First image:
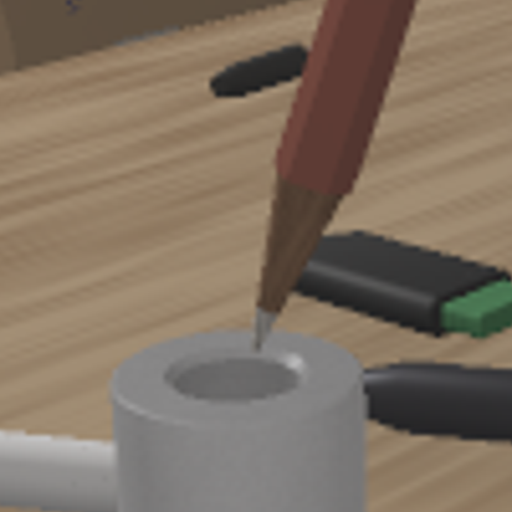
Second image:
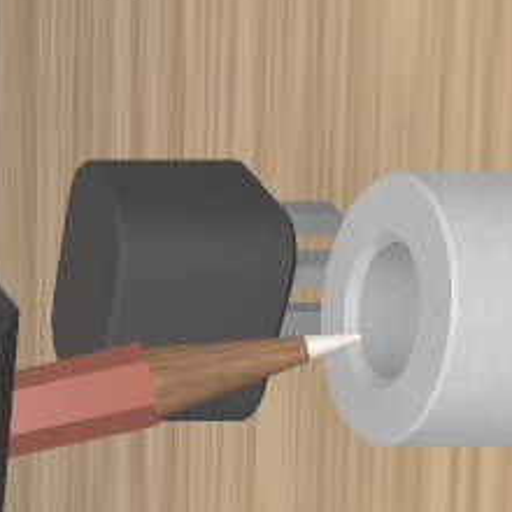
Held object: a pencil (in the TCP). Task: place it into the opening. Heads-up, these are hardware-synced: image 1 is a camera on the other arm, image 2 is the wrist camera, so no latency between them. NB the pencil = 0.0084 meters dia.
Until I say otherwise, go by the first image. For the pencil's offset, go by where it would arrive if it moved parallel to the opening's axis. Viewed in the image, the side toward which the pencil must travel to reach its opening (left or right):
Left

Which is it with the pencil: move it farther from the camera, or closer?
Move it closer to the camera, 1.5 mm.

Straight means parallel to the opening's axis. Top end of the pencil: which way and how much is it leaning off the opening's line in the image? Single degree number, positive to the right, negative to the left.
20°

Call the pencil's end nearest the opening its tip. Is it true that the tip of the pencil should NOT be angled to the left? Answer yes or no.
yes

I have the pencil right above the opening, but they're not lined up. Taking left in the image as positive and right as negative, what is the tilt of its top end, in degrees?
-20°
